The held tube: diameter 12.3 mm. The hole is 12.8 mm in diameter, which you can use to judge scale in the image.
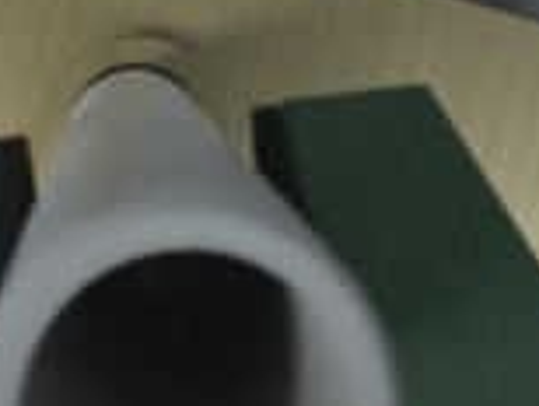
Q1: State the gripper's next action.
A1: It's lined up and straight, so push it straight in.
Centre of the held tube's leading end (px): (134, 138)
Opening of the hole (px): (135, 129)
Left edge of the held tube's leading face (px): (66, 138)
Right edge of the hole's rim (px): (201, 128)
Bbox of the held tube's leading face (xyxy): [67, 70, 201, 207]
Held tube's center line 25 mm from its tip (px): (141, 176)
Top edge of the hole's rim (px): (136, 62)
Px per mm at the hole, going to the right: 10.3

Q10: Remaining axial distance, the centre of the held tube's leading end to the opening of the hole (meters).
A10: Hard to tell when looking along the axis: roughly 0.000 to 0.012 m. A look from the side would help.
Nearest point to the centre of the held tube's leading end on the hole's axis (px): (137, 137)
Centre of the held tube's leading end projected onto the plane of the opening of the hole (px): (133, 130)
